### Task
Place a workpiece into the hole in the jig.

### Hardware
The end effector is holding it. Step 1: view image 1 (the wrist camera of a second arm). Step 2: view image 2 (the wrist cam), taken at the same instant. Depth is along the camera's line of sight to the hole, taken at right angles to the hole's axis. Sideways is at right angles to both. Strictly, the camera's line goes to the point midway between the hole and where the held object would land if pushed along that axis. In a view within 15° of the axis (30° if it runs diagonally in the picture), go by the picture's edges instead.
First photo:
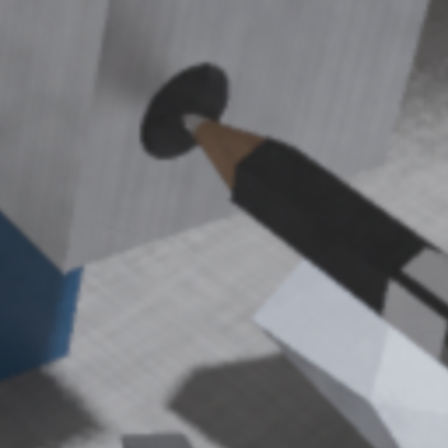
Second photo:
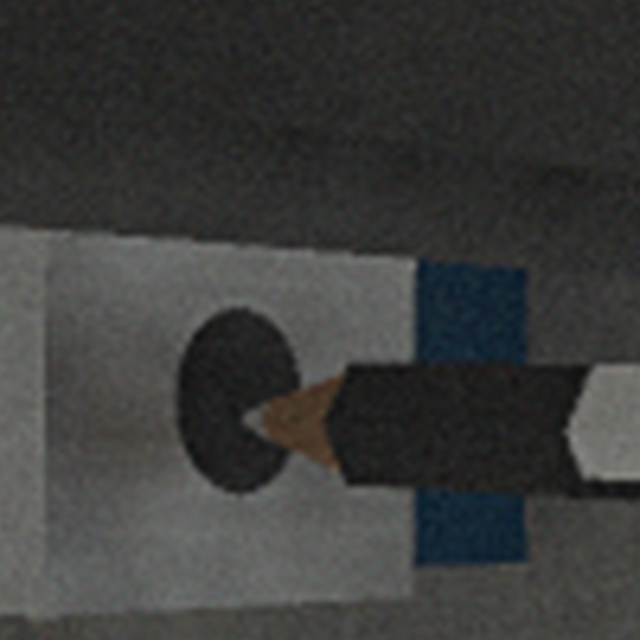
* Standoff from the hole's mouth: 1.2 mm
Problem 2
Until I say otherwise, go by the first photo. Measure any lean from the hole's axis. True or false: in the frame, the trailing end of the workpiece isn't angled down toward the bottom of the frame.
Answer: True
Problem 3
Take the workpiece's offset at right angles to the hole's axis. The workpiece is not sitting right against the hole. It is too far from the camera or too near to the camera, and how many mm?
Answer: Too near to the camera, by 1.1 mm.
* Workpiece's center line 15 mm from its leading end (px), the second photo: [428, 425]
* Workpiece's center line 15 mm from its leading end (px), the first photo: [297, 199]
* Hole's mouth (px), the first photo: [185, 112]
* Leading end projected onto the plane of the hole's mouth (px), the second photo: [233, 419]
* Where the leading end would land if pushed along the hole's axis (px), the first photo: [177, 110]
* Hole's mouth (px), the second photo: [240, 400]
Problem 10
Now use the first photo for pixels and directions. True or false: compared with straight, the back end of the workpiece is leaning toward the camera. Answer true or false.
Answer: true
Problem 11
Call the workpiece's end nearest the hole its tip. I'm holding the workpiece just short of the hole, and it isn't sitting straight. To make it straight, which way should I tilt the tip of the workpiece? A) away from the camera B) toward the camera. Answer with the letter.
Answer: B
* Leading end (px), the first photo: [185, 116]
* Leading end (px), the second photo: [247, 419]
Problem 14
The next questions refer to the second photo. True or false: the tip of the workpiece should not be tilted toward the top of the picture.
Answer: True
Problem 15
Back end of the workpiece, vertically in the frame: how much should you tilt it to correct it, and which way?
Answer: 2°, up
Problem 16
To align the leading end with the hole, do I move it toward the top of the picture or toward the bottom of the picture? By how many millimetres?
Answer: 1.0 mm up
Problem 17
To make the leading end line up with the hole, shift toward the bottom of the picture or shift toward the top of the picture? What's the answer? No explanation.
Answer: Up
